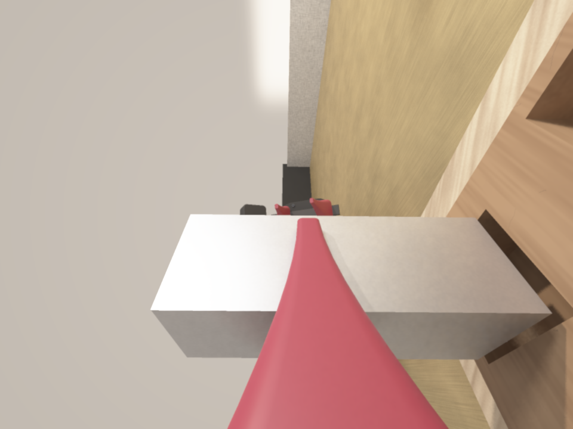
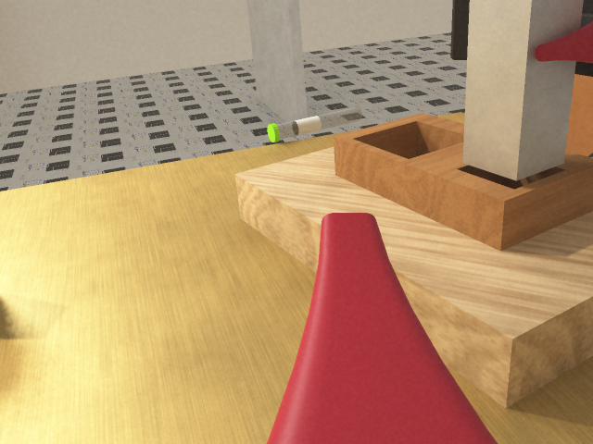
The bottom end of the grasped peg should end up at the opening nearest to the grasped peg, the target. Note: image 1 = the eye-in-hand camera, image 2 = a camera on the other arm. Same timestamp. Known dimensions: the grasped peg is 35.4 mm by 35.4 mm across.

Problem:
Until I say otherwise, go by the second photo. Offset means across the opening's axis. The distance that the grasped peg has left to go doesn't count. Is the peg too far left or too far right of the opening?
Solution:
right
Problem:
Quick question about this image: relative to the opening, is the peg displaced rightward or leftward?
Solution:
It's displaced rightward.
